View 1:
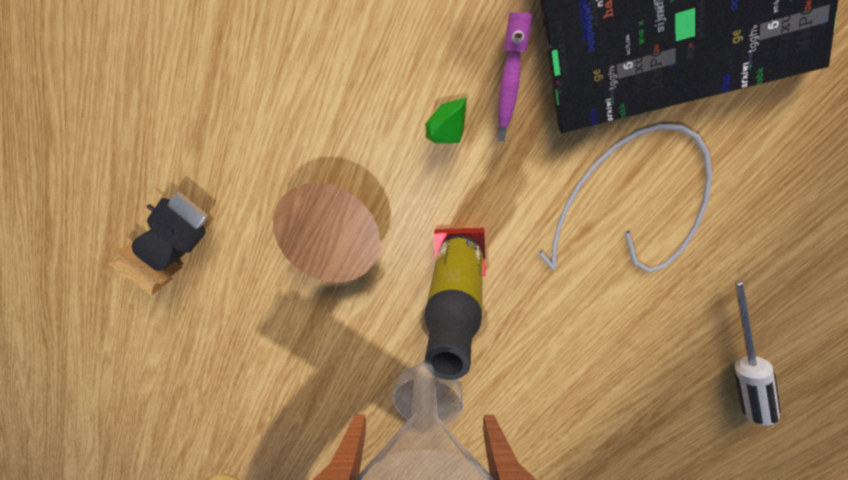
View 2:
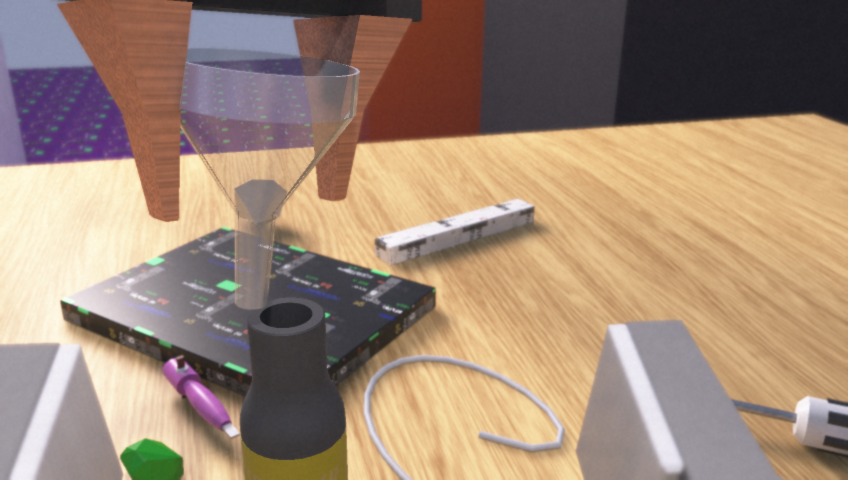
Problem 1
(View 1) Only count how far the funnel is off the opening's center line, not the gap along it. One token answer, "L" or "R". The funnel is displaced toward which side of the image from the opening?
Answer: L
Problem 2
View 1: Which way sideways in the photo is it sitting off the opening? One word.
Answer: left
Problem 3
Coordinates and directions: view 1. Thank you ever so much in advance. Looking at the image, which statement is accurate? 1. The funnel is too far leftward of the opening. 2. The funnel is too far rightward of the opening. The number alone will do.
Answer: 1
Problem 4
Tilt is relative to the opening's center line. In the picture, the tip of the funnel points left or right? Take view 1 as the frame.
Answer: left
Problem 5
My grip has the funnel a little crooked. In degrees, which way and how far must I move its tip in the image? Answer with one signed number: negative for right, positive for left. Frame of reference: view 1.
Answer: -8°
